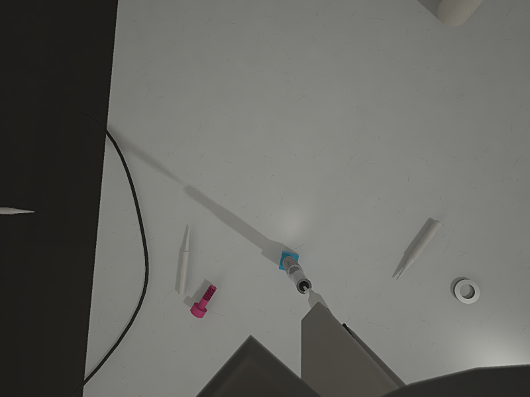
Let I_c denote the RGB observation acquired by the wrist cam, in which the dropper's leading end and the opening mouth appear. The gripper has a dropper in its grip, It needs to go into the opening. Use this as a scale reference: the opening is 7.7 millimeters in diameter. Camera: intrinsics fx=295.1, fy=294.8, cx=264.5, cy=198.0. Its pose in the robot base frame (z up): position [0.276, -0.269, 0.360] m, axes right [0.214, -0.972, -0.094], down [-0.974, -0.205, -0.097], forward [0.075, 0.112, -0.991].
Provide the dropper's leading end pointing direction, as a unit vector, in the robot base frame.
[0.00, 0.06, -1.00]

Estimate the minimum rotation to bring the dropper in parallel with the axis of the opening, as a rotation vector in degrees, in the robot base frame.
[3, 0, 0]

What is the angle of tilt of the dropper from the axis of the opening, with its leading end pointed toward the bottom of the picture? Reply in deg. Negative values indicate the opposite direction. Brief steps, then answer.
Leading end at (309, 289)
30 mm back along its center line: (315, 299)
If it were straight, that would be at (317, 300)
The difference has a component of 0.5 px toward the top of the picture
At about 1.64 px/mm, that's 0.5 / 1.64 = 0.3 mm
Its back end leans asin(0.3 / 30) = 1° that way, so its leading end points toward the bottom of the picture
Answer: +1

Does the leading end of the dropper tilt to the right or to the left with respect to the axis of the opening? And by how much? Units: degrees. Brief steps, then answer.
Leading end at (309, 289)
30 mm back along its center line: (315, 299)
If it were straight, that would be at (317, 300)
The difference has a component of 2.4 px to the left
At about 1.6 px/mm, that's 2.4 / 1.6 = 1.5 mm
Its back end leans asin(1.5 / 30) = 3° that way, so its leading end points to the right
Answer: right, 3 degrees
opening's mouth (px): (304, 286)
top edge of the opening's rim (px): (304, 281)
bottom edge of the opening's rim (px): (304, 291)
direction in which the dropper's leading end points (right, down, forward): [0.04, 0.09, 1.00]

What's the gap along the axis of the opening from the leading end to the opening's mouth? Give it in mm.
Can't tell exactly when looking along the axis: about 7 to 32 mm. A side view would help.
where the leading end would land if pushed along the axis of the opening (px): (307, 285)
